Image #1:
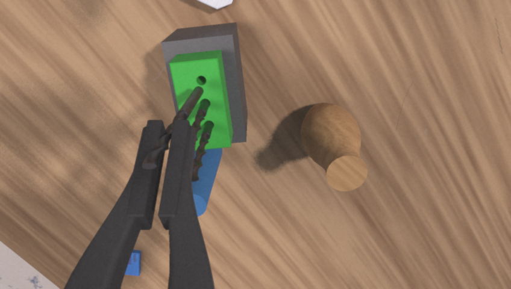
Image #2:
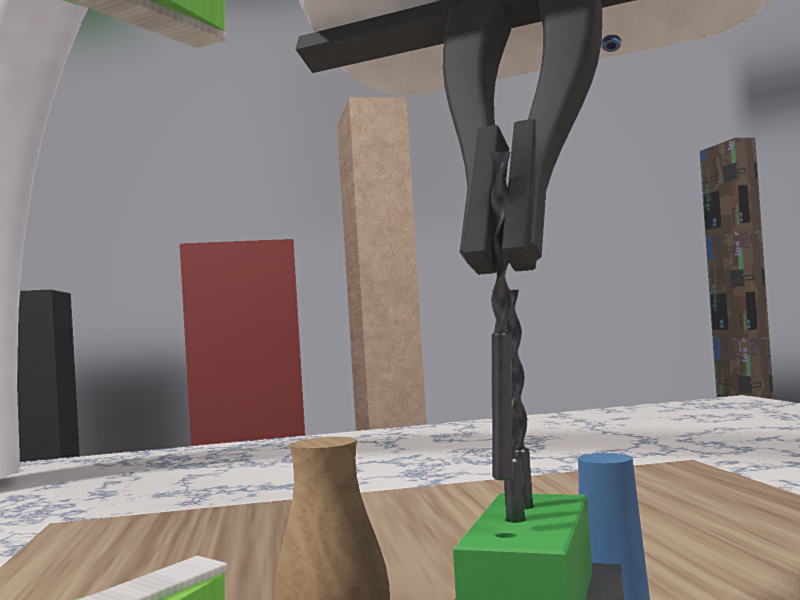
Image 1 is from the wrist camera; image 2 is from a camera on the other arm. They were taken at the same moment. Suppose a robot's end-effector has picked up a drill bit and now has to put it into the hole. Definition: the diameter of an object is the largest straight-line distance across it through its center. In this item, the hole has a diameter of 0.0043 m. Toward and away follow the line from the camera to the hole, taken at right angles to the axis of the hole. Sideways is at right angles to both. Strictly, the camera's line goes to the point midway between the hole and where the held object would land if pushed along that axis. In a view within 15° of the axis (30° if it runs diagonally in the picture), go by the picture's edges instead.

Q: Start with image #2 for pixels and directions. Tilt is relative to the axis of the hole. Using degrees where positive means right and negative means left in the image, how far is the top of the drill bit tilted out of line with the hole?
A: 3°
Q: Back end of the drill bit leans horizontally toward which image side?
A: Right
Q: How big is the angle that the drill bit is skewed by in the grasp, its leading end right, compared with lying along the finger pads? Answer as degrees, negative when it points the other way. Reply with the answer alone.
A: -4
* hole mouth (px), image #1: (201, 80)
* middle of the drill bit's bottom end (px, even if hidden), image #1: (199, 90)
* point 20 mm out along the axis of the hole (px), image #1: (194, 94)
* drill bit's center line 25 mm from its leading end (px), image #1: (185, 111)
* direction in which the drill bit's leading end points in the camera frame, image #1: [0.06, -0.43, 0.90]
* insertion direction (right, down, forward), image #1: [0.00, -0.43, 0.90]
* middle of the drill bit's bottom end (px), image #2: (502, 478)
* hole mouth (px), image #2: (505, 534)
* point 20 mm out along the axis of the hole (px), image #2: (499, 436)
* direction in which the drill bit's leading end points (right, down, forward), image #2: [0.01, 1.00, 0.01]
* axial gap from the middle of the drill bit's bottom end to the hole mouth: 11.1 mm
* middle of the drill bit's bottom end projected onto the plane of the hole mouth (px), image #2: (505, 532)
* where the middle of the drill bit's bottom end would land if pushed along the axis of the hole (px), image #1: (202, 83)
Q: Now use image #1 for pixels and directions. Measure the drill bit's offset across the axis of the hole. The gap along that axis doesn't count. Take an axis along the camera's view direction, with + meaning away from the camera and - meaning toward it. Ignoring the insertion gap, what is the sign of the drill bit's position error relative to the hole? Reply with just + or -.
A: +
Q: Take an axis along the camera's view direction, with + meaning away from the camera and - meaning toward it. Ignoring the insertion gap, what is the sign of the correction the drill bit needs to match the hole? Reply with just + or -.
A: -
